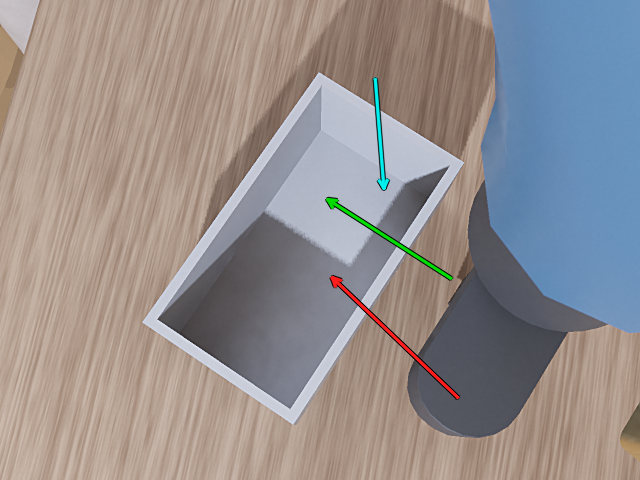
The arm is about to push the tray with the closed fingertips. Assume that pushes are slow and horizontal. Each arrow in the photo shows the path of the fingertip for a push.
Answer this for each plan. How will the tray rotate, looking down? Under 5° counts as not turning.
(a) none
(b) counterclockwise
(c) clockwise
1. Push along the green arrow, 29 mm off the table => b
